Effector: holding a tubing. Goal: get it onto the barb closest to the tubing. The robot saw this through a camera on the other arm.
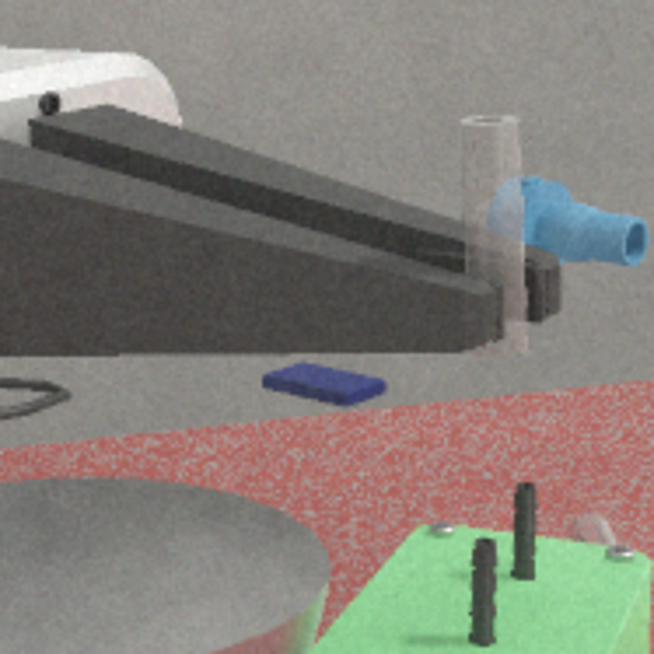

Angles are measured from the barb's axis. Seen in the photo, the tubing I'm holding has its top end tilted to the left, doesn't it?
Yes
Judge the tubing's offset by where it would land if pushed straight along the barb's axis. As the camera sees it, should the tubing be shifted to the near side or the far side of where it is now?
the near side
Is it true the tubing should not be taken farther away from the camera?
Yes
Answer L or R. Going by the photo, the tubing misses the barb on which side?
R
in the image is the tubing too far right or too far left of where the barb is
too far right
